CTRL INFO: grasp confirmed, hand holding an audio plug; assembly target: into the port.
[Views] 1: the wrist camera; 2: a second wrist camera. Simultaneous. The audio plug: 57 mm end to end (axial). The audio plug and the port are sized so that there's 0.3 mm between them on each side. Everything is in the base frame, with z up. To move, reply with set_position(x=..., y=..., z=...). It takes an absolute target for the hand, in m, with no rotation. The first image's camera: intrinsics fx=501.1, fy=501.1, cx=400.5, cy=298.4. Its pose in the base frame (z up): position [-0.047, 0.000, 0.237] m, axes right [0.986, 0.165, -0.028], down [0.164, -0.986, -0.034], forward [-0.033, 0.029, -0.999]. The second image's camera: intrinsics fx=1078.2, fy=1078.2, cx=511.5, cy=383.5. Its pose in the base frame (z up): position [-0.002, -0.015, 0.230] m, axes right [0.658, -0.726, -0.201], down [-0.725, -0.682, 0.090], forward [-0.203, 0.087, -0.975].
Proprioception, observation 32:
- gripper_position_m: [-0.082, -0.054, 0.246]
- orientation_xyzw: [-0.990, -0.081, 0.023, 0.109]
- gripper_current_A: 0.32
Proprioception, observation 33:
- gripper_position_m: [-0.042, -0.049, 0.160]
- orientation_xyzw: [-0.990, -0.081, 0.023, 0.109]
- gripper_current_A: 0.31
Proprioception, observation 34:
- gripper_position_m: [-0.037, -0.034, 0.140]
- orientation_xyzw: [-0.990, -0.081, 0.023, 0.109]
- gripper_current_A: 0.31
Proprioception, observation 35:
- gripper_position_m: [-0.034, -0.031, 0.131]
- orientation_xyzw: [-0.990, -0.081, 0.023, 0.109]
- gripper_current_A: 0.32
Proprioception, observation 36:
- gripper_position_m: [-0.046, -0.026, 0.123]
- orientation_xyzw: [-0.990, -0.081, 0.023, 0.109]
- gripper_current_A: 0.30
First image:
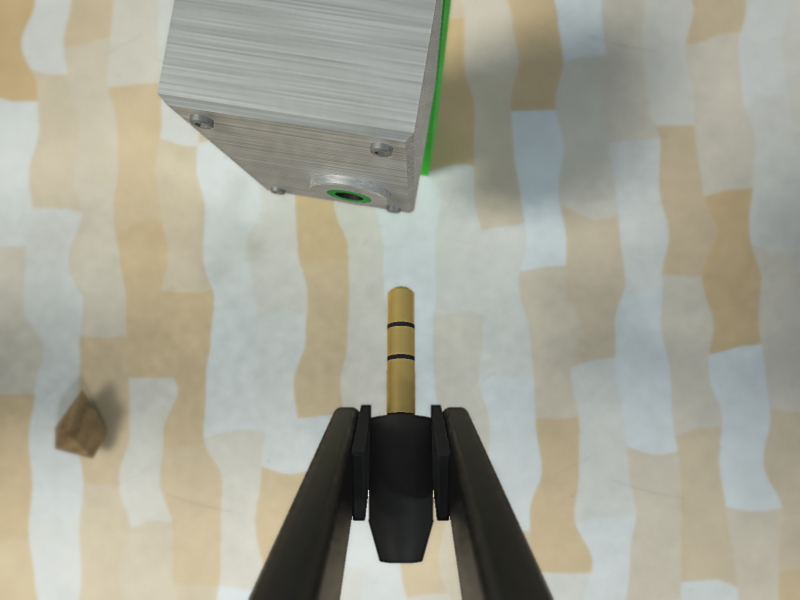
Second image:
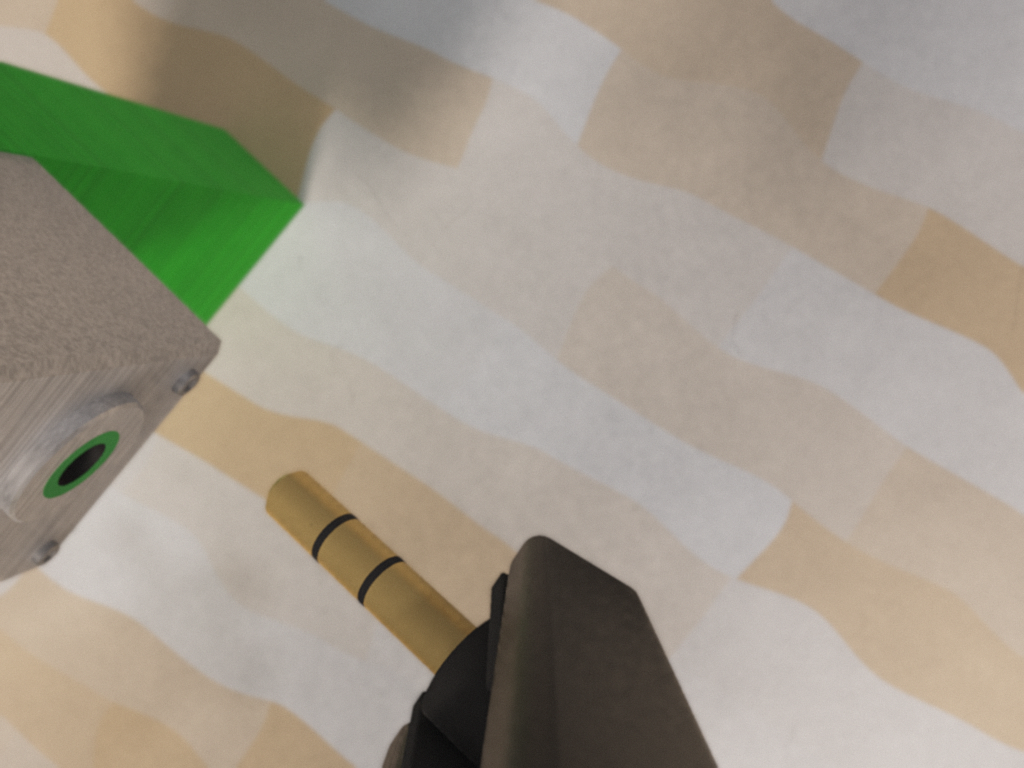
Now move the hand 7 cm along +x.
set_position(x=0.024, y=-0.026, z=0.123)
